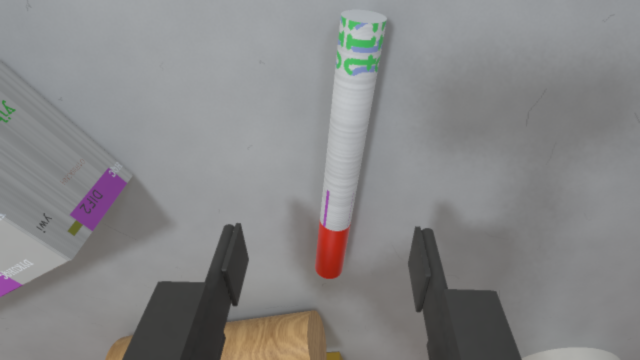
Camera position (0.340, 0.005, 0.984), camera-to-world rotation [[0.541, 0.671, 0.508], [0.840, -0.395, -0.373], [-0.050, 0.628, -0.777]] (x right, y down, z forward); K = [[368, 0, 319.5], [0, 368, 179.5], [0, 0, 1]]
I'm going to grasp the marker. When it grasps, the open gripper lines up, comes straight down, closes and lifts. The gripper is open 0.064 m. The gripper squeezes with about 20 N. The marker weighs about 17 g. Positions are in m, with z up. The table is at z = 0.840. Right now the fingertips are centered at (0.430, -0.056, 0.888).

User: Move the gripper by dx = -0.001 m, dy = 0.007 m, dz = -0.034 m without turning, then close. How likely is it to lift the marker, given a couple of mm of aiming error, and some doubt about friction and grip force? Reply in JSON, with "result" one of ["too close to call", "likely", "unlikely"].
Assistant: {"result": "unlikely"}

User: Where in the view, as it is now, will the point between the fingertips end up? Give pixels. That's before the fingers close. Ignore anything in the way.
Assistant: (340, 179)

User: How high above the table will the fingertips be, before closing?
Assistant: 0.015 m

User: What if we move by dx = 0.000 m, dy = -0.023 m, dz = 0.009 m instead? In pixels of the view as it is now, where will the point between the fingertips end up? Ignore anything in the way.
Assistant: (276, 281)

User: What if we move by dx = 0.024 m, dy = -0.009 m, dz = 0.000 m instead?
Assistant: (340, 282)

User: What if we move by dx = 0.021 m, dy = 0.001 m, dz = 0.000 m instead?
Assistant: (355, 272)

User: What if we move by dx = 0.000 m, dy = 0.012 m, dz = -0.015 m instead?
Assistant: (353, 206)

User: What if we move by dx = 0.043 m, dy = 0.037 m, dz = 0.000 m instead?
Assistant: (458, 274)

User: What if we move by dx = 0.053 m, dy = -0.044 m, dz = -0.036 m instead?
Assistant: (314, 274)

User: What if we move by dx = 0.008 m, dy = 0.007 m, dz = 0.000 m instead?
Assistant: (354, 249)
